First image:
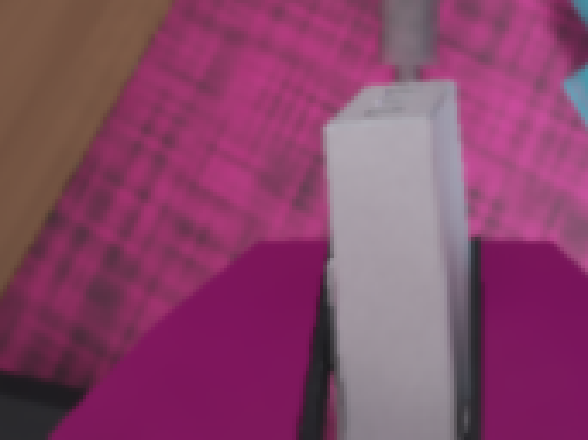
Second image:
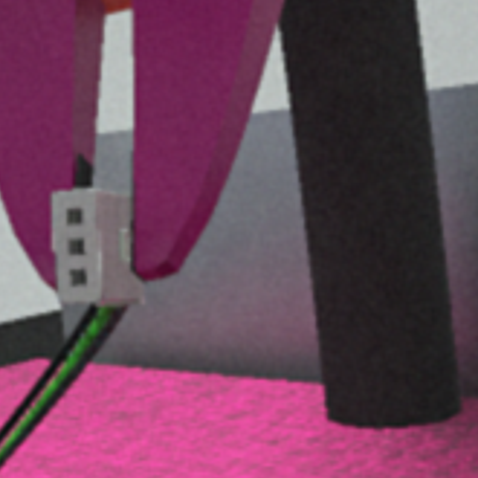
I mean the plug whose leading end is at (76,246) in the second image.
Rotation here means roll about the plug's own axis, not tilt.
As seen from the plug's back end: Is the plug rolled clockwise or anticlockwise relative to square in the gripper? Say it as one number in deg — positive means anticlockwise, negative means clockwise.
+5
